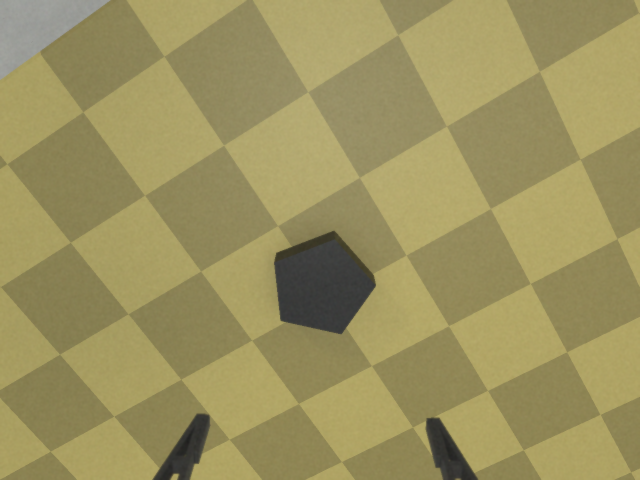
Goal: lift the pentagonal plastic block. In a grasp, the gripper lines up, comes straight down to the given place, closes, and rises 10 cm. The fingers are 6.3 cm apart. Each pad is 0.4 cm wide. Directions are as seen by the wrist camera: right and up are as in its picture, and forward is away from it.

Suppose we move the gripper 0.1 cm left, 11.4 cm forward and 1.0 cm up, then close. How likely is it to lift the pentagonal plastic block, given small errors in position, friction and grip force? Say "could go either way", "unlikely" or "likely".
unlikely
